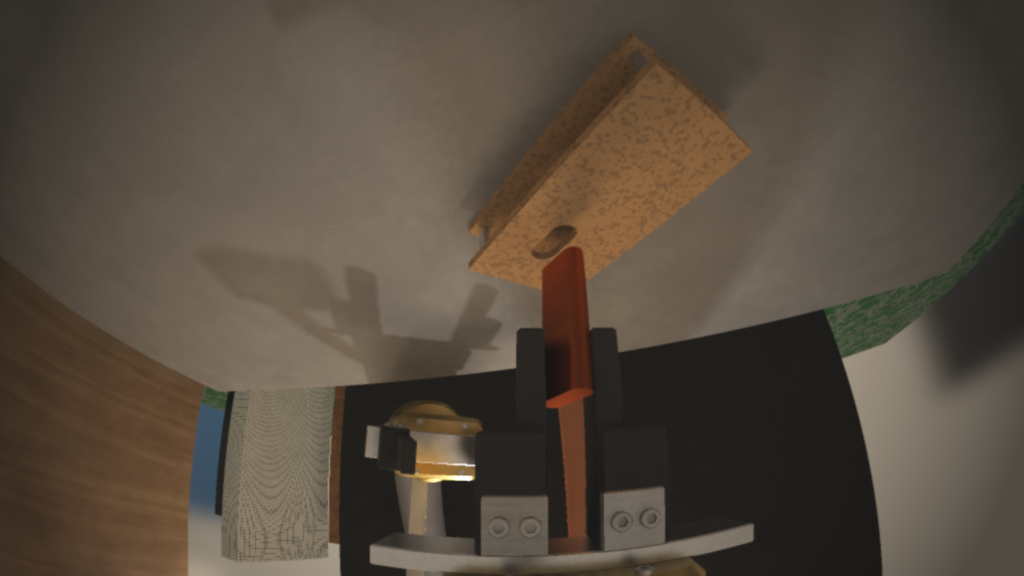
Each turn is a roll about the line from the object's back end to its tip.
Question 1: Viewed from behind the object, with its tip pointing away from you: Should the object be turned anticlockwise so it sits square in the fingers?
Yes
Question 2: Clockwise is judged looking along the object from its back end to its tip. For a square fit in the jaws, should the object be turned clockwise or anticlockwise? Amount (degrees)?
31° anticlockwise
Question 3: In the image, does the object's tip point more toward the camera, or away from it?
Away
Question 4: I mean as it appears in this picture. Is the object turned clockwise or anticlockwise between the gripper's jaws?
Clockwise
